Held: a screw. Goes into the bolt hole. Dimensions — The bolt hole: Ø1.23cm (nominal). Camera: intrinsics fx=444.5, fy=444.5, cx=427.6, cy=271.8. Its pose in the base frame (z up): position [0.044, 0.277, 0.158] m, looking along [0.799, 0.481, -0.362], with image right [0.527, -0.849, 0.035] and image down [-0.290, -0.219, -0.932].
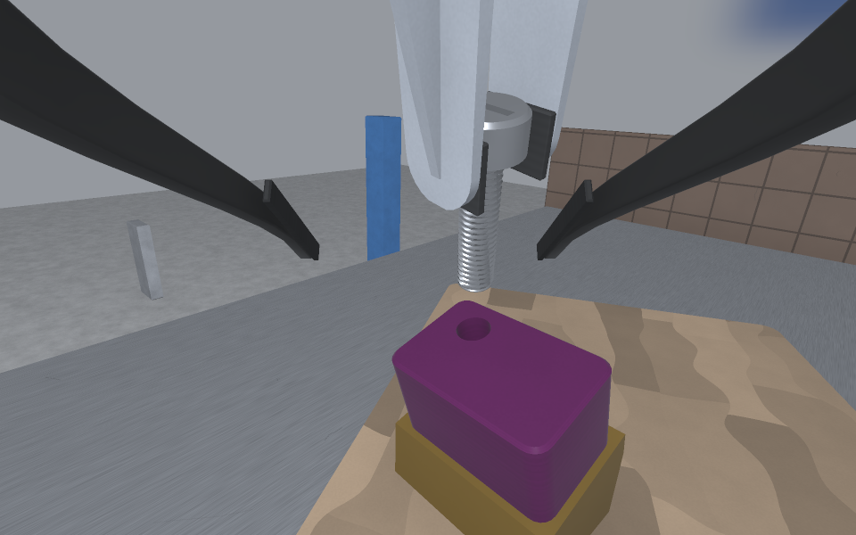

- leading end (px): (474, 280)
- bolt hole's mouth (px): (473, 328)
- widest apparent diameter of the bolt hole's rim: 35 px
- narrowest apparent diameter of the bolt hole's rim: 23 px
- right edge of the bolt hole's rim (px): (490, 326)
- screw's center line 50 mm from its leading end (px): (483, 133)
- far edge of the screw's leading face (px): (473, 269)
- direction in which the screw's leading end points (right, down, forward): [0.02, 0.76, 0.65]
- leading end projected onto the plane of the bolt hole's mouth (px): (481, 327)
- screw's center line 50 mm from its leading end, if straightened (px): (451, 128)
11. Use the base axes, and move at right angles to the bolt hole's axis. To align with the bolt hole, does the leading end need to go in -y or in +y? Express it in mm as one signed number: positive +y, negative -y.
2
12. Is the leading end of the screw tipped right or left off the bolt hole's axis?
left
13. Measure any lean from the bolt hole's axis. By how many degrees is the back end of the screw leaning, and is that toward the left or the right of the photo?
9°, toward the right.
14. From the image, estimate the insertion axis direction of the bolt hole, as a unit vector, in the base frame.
[0.28, -0.07, -0.96]
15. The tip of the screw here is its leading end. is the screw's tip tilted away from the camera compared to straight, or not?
yes
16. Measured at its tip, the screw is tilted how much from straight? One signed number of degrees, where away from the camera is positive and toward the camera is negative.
+8°
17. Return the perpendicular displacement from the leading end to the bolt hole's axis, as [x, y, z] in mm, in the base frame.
[-1.7, 2.3, -0.7]
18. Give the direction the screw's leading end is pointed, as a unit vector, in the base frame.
[0.31, 0.13, -0.94]
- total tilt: 12°
